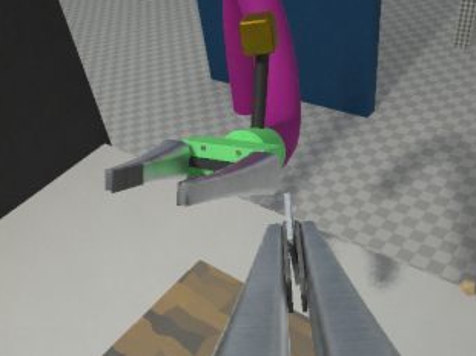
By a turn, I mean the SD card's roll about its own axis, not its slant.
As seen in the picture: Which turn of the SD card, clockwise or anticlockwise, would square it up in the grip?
clockwise

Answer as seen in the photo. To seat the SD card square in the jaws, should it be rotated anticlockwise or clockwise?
clockwise

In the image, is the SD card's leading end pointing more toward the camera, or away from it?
away

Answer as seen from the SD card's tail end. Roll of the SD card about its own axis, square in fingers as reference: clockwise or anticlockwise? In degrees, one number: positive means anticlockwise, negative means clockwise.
4.0
